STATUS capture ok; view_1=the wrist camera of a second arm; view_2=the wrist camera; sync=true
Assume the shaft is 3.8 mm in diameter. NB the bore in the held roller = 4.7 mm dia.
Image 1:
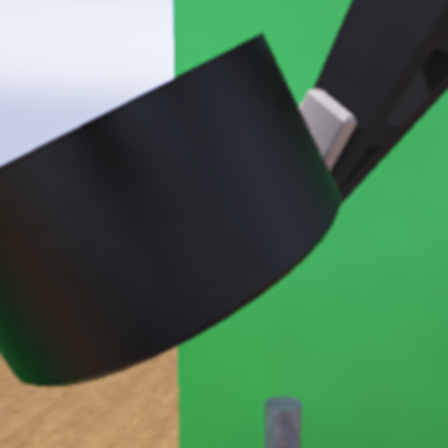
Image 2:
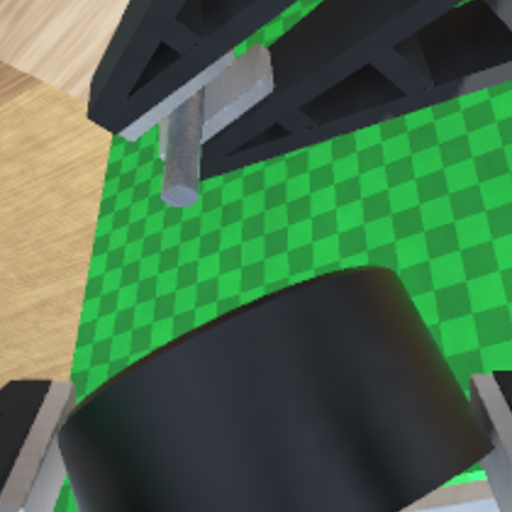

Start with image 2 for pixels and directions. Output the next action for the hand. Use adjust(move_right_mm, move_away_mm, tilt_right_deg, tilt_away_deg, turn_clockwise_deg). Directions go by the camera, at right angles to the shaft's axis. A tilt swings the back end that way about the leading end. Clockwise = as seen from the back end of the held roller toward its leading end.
adjust(-6.3, -8.4, -26, -12, 0)
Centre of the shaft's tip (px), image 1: [283, 403]
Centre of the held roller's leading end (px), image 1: [182, 276]
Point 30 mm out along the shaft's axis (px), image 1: [284, 104]
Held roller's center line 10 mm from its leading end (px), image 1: [134, 191]
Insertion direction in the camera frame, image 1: [0.00, 0.99, 0.12]
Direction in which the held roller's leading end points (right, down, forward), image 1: [0.44, 0.86, 0.26]
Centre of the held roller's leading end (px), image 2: [234, 352]
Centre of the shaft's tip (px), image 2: [179, 196]
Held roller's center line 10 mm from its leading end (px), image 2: [277, 453]
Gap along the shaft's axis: 12.7 mm
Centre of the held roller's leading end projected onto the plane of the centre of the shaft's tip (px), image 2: [236, 243]
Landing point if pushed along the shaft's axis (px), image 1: [184, 395]
